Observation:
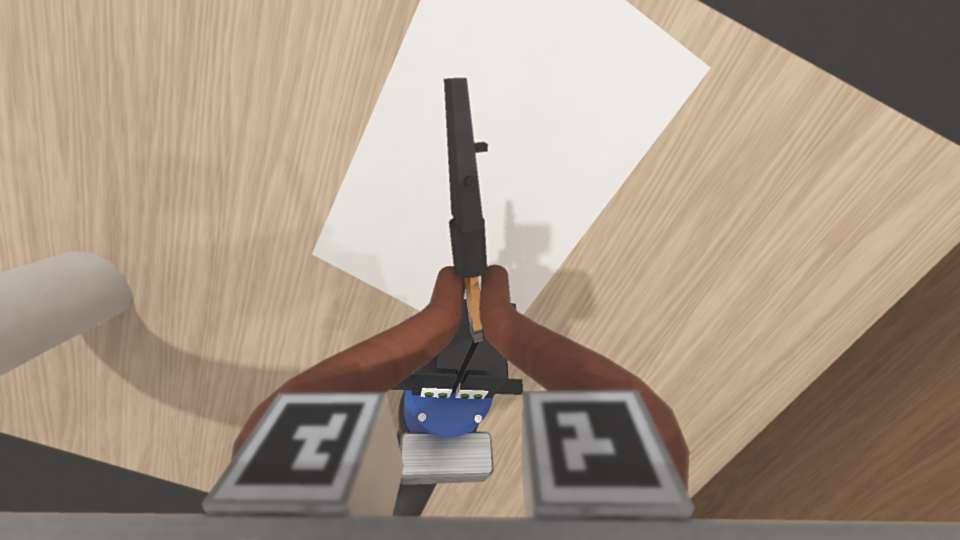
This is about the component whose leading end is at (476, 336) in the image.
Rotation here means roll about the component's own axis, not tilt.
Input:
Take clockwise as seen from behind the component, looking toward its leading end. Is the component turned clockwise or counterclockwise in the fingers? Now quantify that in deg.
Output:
counterclockwise, 18 degrees

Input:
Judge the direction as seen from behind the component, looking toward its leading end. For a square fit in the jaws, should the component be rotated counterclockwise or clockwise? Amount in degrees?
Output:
clockwise, 18 degrees

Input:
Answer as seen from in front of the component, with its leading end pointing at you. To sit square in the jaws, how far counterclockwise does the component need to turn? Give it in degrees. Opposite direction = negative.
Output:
18
